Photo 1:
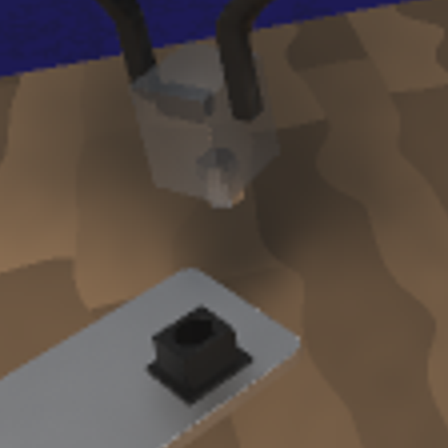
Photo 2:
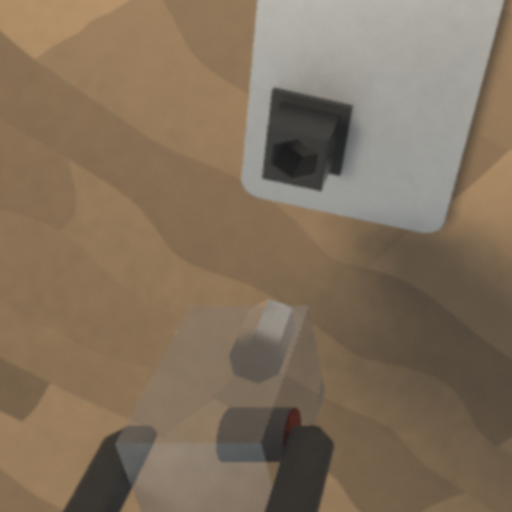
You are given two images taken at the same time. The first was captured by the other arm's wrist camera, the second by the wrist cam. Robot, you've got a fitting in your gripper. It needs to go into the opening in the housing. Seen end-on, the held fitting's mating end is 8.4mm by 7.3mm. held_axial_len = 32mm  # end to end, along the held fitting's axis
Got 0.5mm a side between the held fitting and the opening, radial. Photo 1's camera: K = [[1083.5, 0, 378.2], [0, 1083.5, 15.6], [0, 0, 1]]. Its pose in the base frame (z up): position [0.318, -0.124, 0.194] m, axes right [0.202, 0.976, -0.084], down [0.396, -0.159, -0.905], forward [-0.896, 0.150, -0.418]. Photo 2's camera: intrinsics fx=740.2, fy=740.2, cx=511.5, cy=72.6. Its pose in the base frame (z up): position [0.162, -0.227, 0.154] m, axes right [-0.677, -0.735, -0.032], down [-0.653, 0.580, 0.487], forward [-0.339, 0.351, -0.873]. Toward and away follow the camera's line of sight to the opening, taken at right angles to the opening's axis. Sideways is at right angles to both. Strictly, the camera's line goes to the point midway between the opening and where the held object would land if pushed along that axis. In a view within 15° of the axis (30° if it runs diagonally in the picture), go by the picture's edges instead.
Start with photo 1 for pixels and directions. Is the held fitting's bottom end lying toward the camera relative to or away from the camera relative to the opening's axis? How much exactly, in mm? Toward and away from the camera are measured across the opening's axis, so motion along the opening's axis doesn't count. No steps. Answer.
12.1 mm away
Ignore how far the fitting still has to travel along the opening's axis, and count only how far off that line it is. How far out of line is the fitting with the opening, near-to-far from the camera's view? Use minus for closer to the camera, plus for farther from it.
+12.1 mm
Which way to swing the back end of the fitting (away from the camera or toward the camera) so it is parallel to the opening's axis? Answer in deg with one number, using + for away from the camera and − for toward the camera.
0.9
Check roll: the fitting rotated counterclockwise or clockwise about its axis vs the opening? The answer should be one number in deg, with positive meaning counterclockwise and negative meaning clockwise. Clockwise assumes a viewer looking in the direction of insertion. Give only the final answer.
15.1
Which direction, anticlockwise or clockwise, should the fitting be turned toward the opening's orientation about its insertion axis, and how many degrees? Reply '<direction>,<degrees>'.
clockwise,15.1
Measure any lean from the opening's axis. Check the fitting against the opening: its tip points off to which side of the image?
Right
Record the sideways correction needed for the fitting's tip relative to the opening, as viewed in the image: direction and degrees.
Left, 2.7°
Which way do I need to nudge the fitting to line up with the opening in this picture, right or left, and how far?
Left, 11.6 mm
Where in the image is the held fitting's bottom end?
(225, 198)
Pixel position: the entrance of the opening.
(192, 330)
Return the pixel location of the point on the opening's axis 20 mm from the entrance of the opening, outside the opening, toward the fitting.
(177, 253)
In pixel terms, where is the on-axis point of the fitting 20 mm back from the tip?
(206, 119)
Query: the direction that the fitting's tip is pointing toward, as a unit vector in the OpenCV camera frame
[0.13, 0.89, 0.44]
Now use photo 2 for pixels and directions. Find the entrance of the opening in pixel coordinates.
(294, 160)
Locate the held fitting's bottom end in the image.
(273, 316)
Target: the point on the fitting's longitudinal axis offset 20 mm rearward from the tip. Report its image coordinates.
(233, 415)
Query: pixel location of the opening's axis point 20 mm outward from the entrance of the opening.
(259, 231)
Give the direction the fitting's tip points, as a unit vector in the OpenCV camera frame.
[0.01, -0.45, 0.89]
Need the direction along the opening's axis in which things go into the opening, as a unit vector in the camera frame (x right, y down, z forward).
[0.03, -0.49, 0.87]
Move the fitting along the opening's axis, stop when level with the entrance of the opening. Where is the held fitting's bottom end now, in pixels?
(309, 228)
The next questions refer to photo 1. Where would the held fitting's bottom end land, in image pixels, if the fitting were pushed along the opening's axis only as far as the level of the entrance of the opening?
(239, 283)
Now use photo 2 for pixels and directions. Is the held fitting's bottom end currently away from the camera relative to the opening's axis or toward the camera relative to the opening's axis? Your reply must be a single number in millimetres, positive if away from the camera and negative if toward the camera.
14.8
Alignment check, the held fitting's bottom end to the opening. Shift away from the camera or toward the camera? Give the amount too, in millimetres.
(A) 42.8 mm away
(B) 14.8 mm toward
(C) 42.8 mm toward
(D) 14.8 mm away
B
